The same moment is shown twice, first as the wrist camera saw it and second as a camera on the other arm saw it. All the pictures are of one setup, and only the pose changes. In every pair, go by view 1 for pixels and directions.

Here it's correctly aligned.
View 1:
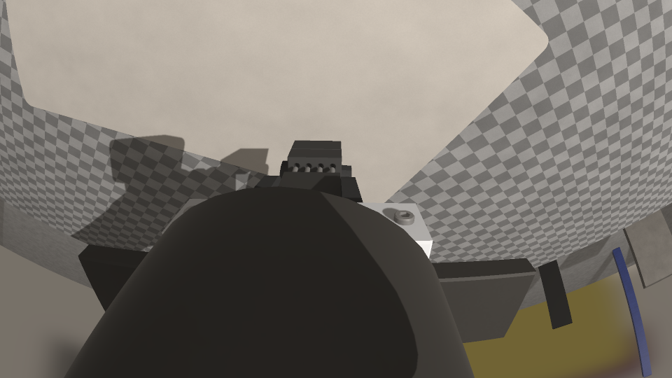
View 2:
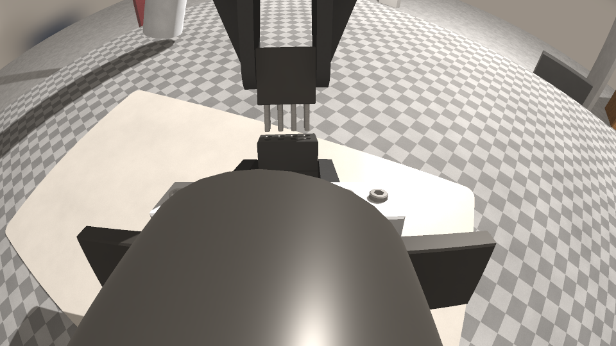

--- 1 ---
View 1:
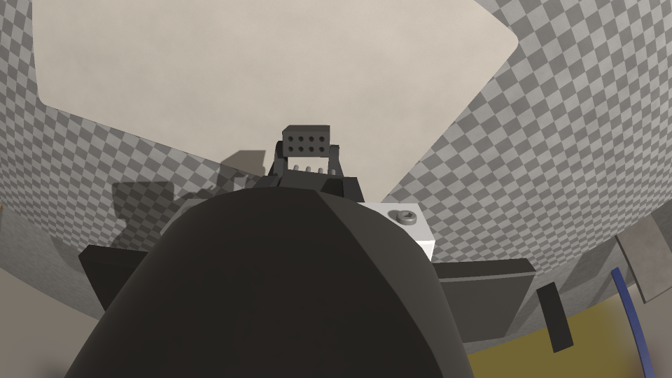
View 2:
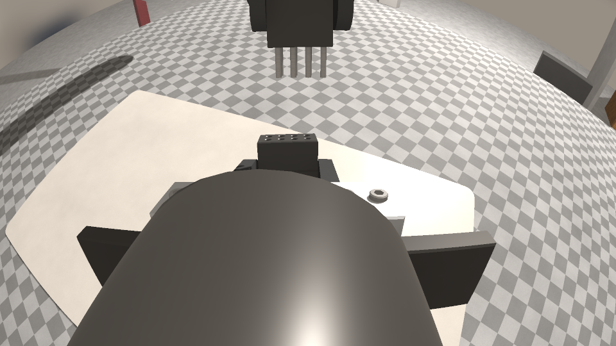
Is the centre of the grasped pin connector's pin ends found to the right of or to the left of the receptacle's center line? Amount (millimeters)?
5.3 mm right
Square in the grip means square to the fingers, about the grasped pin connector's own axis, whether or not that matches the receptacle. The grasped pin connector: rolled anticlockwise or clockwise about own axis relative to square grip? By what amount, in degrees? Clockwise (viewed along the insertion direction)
7° clockwise
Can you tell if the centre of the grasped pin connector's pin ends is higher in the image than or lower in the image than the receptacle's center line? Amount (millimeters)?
8.5 mm lower
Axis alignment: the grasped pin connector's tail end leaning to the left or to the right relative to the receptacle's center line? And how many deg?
1° left
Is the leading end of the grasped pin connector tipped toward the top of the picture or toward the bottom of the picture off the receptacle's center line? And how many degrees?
6° up
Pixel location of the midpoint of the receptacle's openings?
(305, 144)
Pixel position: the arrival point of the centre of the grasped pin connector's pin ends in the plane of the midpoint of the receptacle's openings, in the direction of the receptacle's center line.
(316, 161)
